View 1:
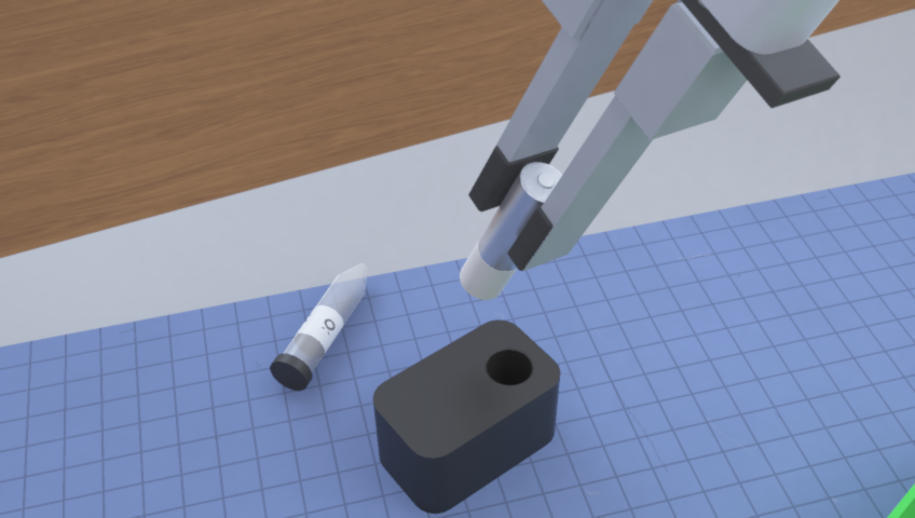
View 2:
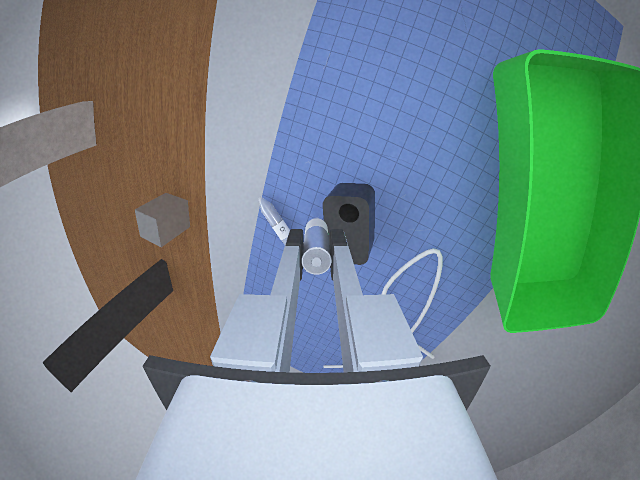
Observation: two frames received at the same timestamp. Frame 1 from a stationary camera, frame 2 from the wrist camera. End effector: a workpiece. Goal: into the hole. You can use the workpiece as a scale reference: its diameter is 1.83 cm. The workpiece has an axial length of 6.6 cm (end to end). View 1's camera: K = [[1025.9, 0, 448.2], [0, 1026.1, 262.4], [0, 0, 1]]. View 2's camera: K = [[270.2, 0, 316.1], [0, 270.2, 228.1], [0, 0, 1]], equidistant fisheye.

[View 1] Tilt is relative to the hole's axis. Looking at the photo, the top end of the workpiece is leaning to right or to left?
right
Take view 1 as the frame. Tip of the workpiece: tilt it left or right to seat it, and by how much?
Right by 19.9°
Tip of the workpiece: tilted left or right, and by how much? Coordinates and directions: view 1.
Left by 19.9°
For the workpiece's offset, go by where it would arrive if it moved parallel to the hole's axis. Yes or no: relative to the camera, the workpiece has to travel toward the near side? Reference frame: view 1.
Yes
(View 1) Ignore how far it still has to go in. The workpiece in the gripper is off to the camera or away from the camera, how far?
Away from the camera, 14.9 mm.
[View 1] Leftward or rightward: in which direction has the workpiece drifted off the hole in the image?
Leftward
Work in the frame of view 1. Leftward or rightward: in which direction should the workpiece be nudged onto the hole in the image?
Rightward
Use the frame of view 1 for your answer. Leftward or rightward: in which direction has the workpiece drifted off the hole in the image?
Leftward
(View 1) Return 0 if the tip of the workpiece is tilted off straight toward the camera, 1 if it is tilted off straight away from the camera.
1
